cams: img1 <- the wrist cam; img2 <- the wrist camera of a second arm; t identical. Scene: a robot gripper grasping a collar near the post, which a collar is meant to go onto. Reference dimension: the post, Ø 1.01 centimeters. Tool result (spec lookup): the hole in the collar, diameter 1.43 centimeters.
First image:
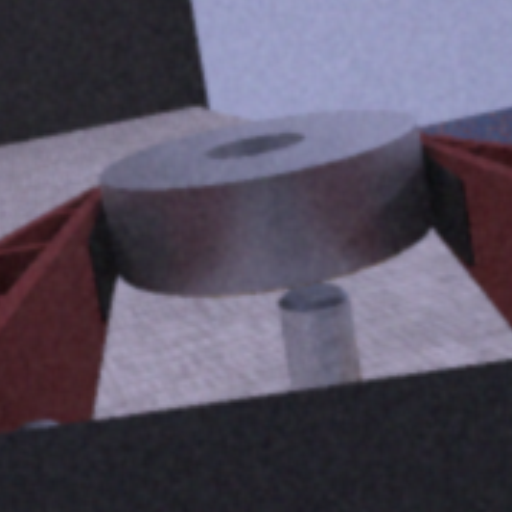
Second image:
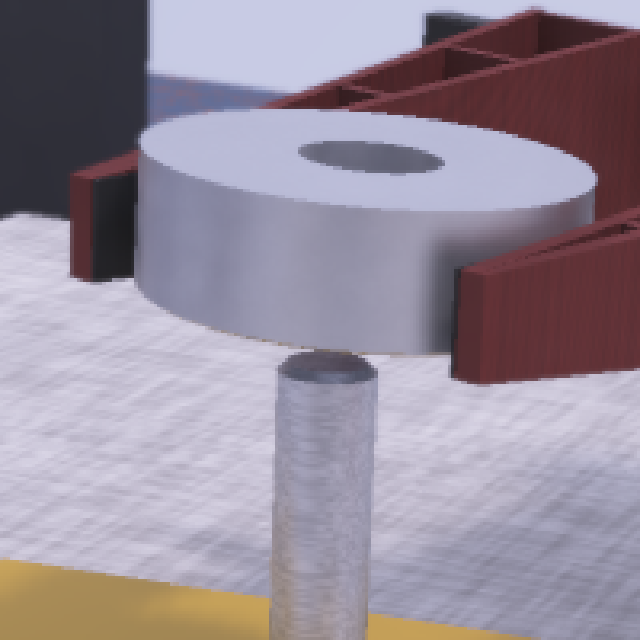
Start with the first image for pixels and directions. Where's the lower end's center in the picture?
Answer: (272, 242)
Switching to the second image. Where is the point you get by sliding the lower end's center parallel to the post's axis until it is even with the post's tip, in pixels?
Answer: (359, 371)
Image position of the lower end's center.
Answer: (363, 294)
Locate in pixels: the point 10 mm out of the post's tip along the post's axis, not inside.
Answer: (331, 266)
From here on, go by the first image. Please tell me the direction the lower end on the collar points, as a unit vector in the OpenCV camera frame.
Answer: [0.20, 0.97, 0.12]
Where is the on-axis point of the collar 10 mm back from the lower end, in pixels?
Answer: (259, 173)
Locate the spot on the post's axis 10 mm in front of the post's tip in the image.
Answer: (301, 224)
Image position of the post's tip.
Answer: (312, 292)
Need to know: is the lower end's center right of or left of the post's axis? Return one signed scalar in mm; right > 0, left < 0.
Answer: -4.4
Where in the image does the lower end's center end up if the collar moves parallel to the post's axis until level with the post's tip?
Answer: (281, 296)
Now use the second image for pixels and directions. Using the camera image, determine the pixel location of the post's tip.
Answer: (328, 361)
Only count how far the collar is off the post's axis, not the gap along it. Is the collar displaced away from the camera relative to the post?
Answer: No
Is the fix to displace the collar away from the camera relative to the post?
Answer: Yes
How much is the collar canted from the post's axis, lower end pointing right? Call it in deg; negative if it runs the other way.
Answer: -1
